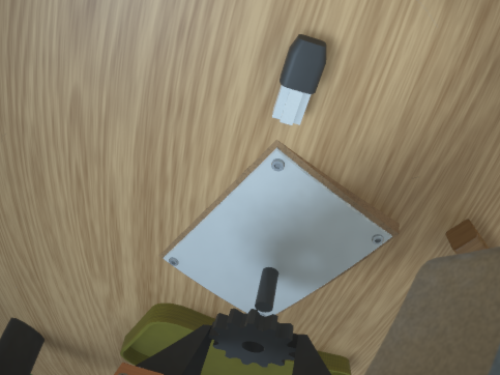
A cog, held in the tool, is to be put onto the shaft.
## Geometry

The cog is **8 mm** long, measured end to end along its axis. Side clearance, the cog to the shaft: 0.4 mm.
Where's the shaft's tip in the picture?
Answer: (263, 307)

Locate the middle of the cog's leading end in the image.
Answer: (255, 333)

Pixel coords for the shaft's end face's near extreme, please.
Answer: (264, 302)

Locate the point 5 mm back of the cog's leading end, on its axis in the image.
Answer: (253, 341)

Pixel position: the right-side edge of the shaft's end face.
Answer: (272, 309)

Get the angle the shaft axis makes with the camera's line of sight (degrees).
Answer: 54°

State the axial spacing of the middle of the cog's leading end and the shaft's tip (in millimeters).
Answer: 20.0 mm

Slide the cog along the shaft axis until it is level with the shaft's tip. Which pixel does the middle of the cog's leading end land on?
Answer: (262, 301)

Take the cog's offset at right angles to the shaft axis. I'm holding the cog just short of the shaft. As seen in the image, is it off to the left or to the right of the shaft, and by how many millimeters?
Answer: To the left, 1.4 mm

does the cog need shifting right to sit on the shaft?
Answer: yes

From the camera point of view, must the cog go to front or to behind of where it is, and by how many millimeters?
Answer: To behind, 4.9 mm

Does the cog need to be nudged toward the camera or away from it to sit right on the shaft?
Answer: Away from it
